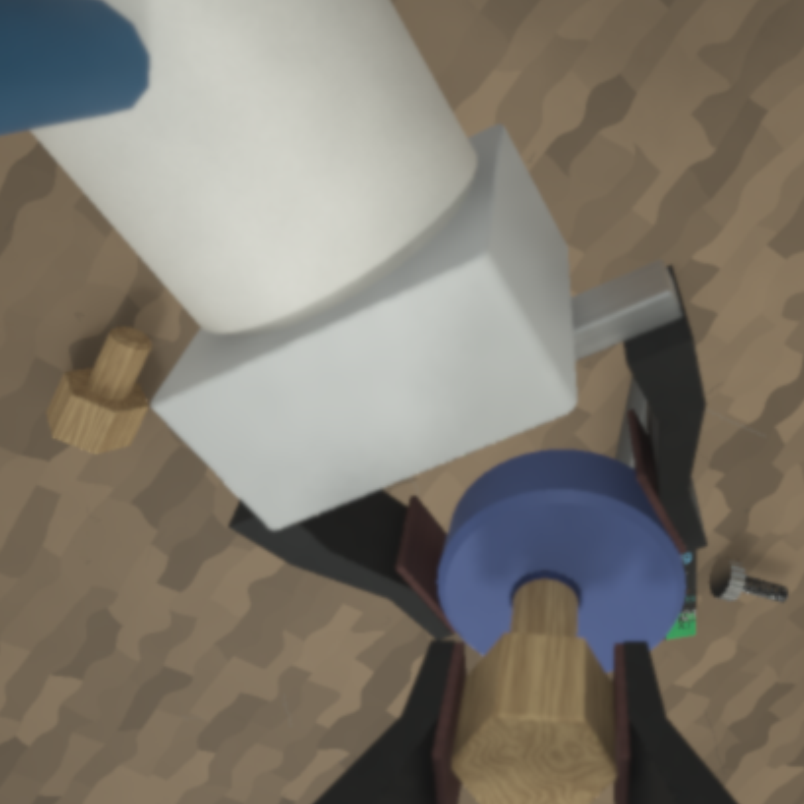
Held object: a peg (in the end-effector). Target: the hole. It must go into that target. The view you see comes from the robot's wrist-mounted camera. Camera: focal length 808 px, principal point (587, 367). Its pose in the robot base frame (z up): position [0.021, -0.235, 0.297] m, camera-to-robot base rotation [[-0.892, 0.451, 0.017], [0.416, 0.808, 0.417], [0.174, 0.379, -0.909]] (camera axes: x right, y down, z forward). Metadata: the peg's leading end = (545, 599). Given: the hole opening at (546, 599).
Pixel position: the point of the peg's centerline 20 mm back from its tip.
(540, 672)
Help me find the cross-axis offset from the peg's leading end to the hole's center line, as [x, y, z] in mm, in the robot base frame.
[0.1, 0.2, 0.0]
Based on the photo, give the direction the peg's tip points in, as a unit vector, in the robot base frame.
[-0.18, 0.03, -0.98]
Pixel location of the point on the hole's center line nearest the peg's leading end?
(546, 600)
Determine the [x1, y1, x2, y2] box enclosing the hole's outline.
[511, 572, 580, 625]
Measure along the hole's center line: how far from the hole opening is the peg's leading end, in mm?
0.3 mm
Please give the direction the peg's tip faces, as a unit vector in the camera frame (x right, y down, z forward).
[0.00, -0.43, 0.90]
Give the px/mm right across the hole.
4.7
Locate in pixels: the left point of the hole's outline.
(511, 597)
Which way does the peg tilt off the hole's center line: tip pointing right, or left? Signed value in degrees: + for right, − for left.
0
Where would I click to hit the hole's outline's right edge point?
(580, 601)
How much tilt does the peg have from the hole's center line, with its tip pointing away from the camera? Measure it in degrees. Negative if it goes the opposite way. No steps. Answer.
2
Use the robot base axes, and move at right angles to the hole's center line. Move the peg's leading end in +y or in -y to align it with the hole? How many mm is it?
0.2 mm +y
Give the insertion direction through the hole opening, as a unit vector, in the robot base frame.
[-0.20, 0.00, -0.98]
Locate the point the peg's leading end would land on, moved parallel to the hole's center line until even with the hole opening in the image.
(545, 598)
